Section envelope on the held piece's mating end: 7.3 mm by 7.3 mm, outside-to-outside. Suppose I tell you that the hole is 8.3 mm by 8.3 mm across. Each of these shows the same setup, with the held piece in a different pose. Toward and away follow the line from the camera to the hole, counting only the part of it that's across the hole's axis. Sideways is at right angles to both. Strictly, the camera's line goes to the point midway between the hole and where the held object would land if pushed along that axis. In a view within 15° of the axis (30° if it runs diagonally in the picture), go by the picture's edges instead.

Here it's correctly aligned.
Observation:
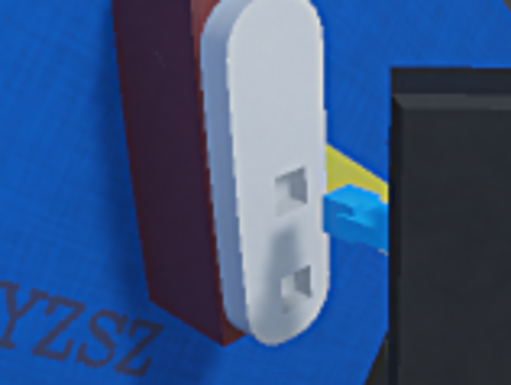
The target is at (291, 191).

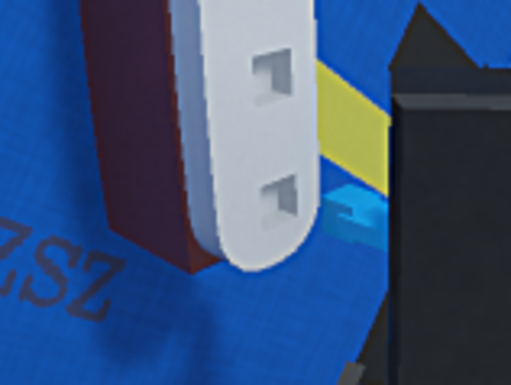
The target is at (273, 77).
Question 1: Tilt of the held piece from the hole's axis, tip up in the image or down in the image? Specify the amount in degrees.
0 degrees
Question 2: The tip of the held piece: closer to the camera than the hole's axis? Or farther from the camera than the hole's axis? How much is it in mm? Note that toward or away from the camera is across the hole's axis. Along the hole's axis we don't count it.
24.7 mm farther

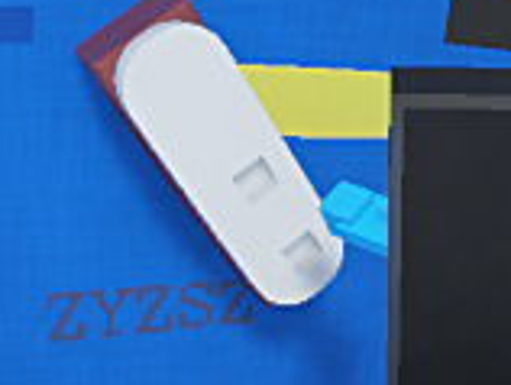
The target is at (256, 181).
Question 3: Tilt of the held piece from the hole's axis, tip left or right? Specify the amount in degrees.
20 degrees left
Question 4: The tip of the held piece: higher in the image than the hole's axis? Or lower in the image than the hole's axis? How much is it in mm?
2.6 mm higher

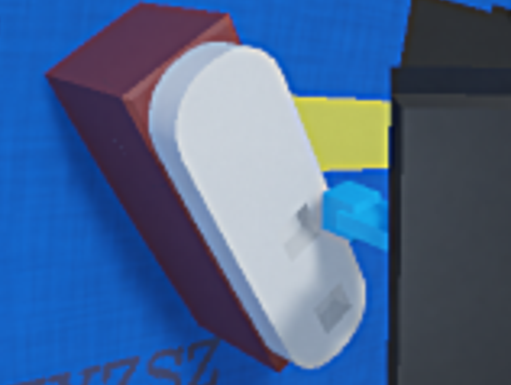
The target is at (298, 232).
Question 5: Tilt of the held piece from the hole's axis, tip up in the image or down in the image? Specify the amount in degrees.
1 degree up
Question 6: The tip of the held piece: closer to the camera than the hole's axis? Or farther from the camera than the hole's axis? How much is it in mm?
3.0 mm farther

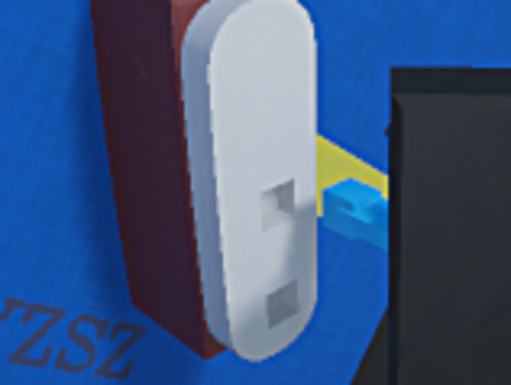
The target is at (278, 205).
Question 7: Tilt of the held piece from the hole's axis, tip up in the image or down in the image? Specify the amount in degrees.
0 degrees
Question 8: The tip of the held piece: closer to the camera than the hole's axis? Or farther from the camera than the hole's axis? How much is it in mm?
6.5 mm farther

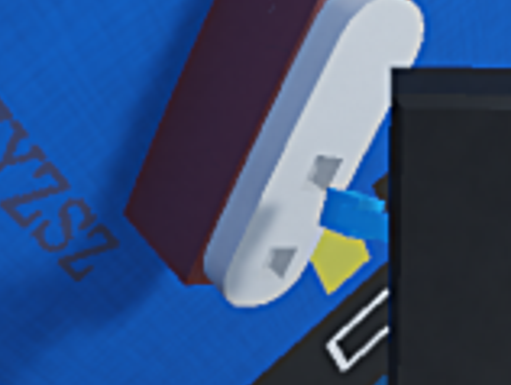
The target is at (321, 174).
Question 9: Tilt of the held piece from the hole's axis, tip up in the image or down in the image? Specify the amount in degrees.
15 degrees down
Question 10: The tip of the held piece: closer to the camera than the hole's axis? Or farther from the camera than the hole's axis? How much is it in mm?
7.4 mm closer

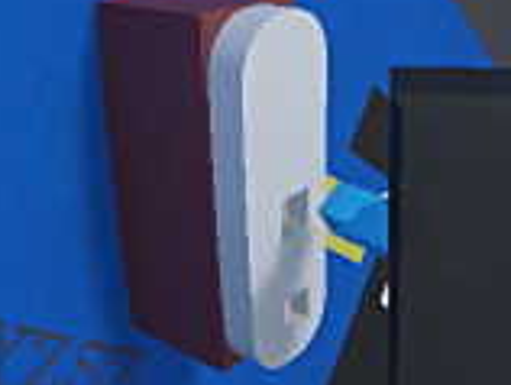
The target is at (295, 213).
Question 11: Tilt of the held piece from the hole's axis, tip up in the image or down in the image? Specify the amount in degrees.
2 degrees up
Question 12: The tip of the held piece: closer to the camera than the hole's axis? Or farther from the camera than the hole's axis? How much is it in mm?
0.6 mm farther
